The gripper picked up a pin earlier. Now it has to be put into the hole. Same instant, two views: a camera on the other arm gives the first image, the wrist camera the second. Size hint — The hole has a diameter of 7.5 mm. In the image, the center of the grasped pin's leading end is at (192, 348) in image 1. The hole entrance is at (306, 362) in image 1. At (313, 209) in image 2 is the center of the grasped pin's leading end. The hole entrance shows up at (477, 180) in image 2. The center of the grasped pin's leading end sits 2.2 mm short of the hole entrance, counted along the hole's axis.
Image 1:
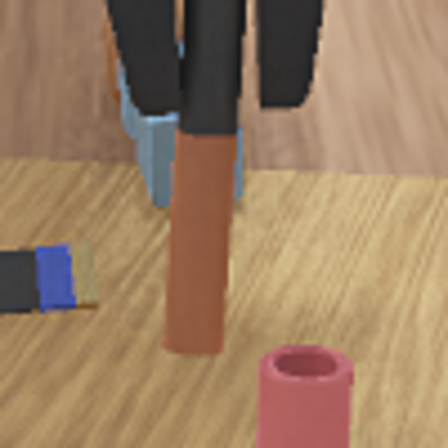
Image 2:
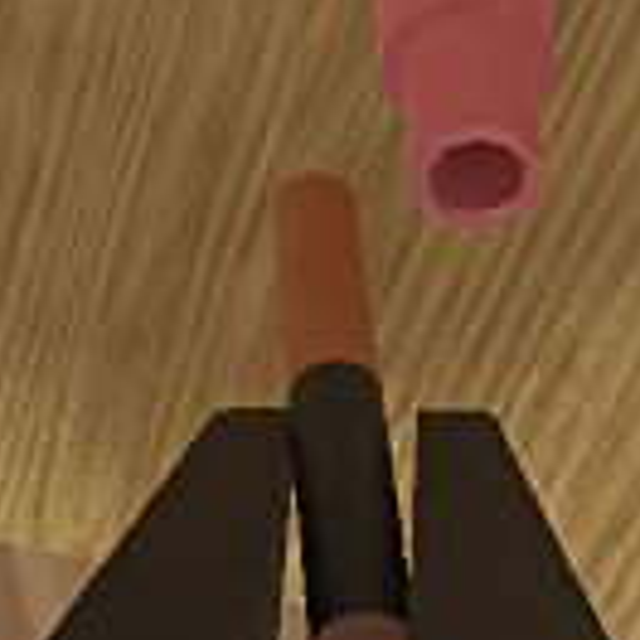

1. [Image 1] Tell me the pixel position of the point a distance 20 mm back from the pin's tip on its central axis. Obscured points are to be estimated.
(204, 175)

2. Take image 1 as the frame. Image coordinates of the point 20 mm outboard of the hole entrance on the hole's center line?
(313, 199)

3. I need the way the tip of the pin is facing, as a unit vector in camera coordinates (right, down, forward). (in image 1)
[-0.07, 0.96, 0.27]

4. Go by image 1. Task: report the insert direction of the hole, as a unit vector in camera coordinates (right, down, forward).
[-0.03, 0.91, 0.42]

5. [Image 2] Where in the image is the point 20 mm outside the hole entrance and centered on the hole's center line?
(492, 358)

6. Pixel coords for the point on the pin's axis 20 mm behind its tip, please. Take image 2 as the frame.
(330, 358)

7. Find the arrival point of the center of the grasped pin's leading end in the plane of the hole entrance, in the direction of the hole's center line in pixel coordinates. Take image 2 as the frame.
(313, 191)

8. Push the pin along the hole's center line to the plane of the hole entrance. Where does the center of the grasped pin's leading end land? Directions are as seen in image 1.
(192, 365)

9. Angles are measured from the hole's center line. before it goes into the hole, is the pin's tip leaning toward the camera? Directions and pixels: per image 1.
yes

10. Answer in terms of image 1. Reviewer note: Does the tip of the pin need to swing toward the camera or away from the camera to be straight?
The tip needs to swing 10° away from the camera.

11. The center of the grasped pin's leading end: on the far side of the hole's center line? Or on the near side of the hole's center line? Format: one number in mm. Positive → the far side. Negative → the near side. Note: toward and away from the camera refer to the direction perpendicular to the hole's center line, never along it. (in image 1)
-1.9

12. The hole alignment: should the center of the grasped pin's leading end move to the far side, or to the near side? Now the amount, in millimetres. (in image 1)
1.9 mm to the far side
